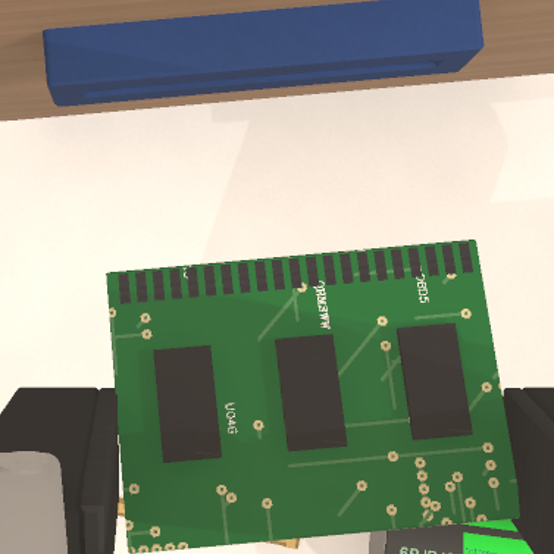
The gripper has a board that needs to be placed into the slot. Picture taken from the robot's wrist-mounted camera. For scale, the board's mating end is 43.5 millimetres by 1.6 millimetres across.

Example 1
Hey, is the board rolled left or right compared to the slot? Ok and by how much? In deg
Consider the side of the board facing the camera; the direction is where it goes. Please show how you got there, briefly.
Across its leading end, its midline runs from [108, 273] to [471, 241]
Matched to the slot, that would run from [108, 273] to [471, 241]
So it's rolled about 0°
Answer: 0°
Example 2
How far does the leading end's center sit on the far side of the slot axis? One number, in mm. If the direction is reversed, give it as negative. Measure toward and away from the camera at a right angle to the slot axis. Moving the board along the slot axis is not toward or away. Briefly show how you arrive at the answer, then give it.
Leading end at [290, 257], slot at [262, 79]
Gap along the axis ≈ 23.5 mm
Pushed straight in, it lands at [271, 61]
Its miss has a component of 16.4 px closer to the camera
Scale that way ≈ 2.03 px/mm
Offset = 16.4 / 2.03 = 8.1 mm
Answer: -8.1
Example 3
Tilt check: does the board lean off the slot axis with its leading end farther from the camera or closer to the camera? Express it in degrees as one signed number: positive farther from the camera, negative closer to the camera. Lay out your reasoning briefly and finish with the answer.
If it were straight, the board would be seen about 85° from end-on
It's seen about 74° from end-on
Its rear end leans 85 - 74 = 11° closer to the camera, so its leading end points farther from the camera
Answer: 11
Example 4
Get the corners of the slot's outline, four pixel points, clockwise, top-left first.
[87, 92], [438, 61], [433, 66], [88, 96]
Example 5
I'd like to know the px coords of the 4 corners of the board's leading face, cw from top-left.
[108, 271], [473, 238], [470, 243], [109, 275]
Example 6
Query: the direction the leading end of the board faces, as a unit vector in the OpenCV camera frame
[-0.09, -0.96, 0.26]
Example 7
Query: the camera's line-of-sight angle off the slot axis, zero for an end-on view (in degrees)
76°
